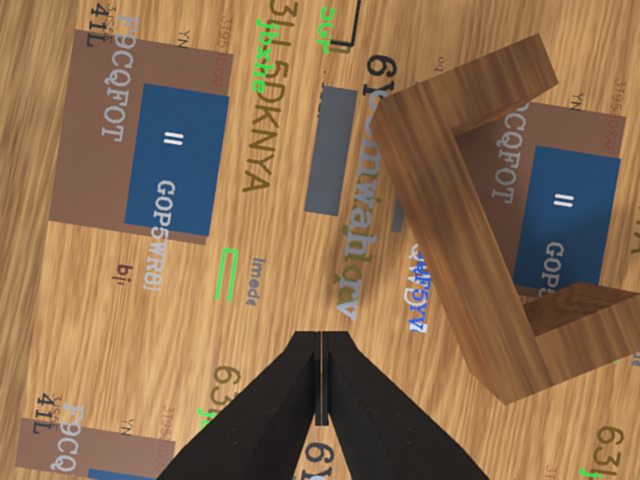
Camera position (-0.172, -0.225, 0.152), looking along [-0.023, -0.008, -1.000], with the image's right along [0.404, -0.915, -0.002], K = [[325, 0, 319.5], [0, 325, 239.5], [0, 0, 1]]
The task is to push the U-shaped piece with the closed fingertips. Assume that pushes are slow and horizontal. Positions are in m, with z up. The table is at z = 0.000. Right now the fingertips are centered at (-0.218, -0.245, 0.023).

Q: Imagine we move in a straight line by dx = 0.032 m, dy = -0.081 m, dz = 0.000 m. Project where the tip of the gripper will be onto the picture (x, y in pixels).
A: (539, 365)

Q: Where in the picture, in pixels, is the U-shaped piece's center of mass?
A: (481, 230)

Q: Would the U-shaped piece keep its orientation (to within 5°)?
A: No

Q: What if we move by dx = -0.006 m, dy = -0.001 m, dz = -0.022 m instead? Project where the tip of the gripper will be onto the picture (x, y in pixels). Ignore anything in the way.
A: (318, 353)

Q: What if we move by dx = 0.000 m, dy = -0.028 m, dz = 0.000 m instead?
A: (385, 386)

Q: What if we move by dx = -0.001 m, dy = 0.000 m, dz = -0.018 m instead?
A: (320, 343)

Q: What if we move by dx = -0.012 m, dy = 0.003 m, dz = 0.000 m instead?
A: (301, 382)
